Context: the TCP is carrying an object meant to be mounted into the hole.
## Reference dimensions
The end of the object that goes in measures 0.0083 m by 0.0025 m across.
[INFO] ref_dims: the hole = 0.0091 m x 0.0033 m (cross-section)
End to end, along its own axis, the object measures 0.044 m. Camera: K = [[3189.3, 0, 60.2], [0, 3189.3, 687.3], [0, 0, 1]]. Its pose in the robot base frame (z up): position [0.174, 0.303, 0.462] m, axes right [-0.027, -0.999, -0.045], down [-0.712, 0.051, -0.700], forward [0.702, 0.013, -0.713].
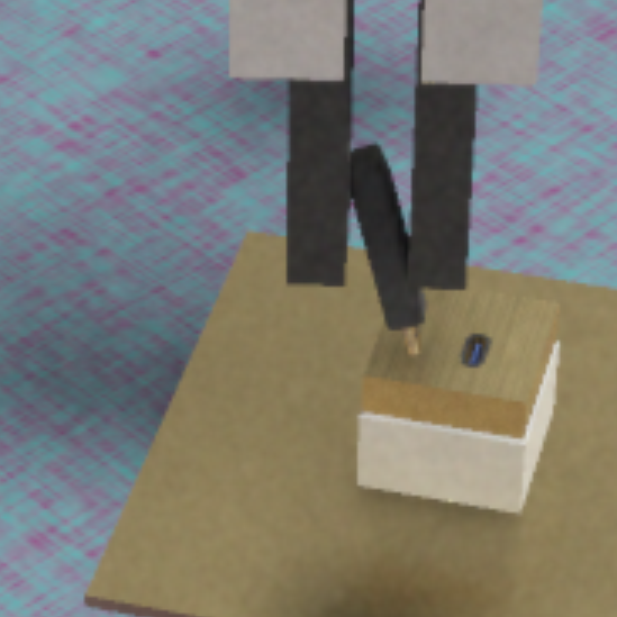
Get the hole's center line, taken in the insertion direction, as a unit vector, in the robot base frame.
[0.00, 0.00, -1.00]
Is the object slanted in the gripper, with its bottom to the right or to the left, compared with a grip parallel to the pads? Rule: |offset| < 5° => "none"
right
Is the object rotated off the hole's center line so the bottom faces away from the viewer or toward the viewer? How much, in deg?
toward, 15°
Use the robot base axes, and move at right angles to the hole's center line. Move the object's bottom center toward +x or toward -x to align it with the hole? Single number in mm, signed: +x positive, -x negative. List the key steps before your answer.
Move to the right ≈ 12.3 mm, along [-0.14, -0.99, 0.00]
Move away from the viewer ≈ 1.4 mm, along [0.99, -0.14, 0.00]
x: 12.3 × -0.14 + 1.4 × 0.99 = -0.3 mm
Answer: -0.3
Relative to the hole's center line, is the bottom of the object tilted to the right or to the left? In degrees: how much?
right, 16°
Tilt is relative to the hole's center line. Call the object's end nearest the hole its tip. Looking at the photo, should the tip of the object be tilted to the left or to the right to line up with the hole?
To the left.
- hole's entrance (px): [475, 350]
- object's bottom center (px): [415, 347]
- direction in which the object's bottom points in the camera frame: [0.29, 0.84, 0.46]
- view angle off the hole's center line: 51°
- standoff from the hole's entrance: 1.2 mm
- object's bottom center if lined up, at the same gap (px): [475, 345]
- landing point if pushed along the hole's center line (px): [415, 352]
